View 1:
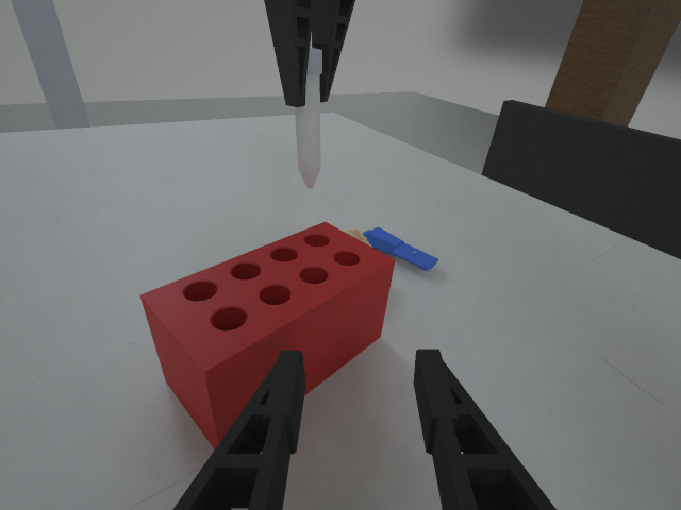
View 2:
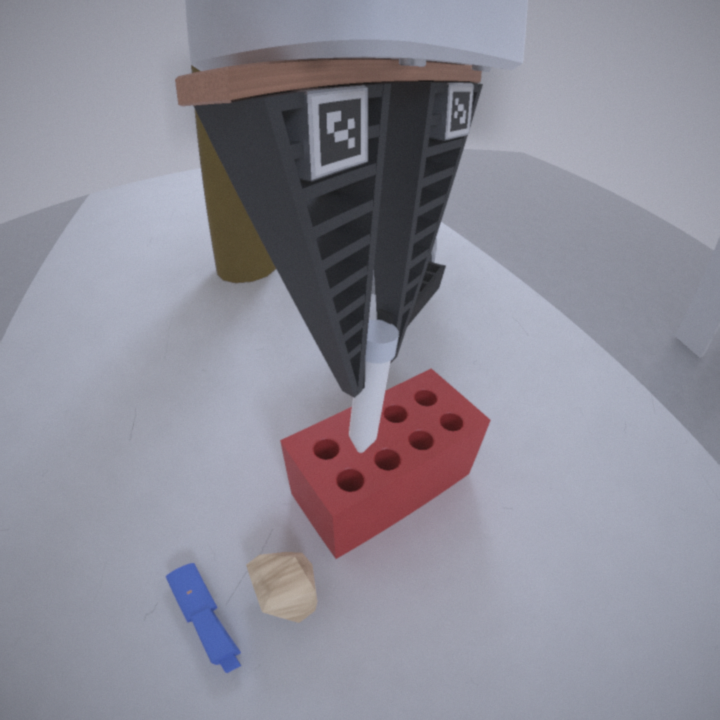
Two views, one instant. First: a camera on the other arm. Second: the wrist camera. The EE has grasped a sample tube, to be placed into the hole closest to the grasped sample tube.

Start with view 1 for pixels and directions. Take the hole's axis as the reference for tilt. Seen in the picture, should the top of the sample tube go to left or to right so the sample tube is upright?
right

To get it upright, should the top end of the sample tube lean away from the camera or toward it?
away

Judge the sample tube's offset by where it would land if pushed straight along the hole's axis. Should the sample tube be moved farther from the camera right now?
No

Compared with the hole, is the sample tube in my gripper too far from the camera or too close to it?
It's too far from the camera.
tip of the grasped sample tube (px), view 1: [310, 187]
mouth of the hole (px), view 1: [317, 239]
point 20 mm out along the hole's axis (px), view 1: [318, 207]
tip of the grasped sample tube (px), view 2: [360, 450]
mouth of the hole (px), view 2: [350, 479]
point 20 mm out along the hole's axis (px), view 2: [350, 456]
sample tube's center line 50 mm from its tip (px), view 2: [373, 360]
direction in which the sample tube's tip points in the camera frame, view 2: [-0.10, 0.78, 0.61]
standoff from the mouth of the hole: 30 mm
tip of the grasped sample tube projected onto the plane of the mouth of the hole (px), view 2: [359, 485]
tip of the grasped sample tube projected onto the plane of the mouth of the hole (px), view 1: [308, 236]

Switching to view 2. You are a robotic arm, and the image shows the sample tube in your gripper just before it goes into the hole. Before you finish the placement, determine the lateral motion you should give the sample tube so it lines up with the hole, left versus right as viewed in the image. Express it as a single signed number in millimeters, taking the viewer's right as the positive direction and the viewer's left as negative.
-4 mm

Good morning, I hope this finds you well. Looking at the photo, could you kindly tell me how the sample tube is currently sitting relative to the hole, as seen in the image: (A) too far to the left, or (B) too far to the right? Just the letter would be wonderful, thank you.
B
